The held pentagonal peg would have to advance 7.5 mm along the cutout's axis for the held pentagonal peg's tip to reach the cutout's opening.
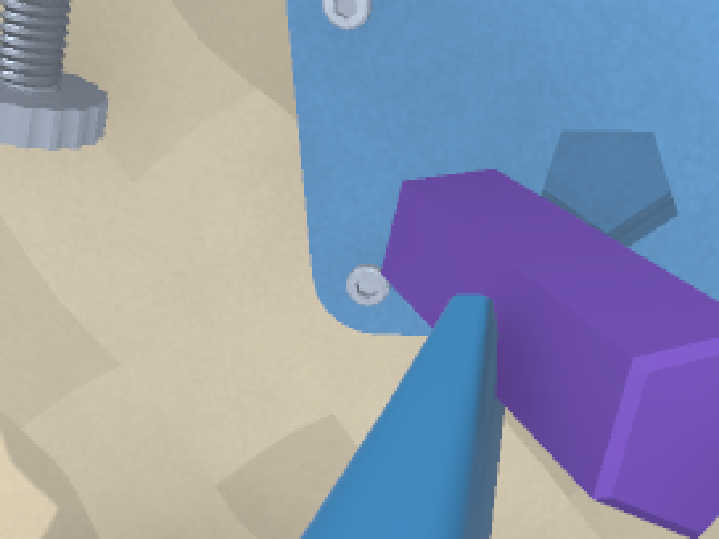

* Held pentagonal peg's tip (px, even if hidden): (450, 235)
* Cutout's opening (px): (606, 191)
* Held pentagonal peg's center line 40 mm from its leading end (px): (689, 428)
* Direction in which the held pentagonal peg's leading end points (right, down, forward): [-0.48, -0.30, 0.82]
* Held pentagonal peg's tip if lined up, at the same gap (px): (606, 215)
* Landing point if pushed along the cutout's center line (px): (462, 209)
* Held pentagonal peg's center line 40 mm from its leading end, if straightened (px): (339, 482)
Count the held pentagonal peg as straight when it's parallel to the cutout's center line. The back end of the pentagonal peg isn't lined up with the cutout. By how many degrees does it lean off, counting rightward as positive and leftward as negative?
+27°
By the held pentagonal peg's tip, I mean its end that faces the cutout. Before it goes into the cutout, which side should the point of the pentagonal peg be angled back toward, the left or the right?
It should be angled back toward the right.
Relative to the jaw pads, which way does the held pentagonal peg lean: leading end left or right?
Left
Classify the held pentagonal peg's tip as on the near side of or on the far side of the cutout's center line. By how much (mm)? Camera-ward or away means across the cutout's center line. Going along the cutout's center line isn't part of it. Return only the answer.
Far side, 5.3 mm
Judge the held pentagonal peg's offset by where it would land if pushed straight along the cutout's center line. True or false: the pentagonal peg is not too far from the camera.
False
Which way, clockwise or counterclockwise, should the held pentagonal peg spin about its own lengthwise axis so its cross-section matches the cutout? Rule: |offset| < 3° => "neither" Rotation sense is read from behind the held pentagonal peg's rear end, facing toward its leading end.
neither
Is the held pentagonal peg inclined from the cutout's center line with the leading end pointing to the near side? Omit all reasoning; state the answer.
No
